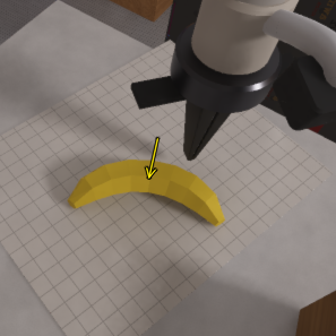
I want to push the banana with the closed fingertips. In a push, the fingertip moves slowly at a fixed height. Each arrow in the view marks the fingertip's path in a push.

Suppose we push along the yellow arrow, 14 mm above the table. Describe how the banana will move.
It slides along with almost no turn.

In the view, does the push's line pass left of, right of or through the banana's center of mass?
Through it

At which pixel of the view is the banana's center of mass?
(148, 184)
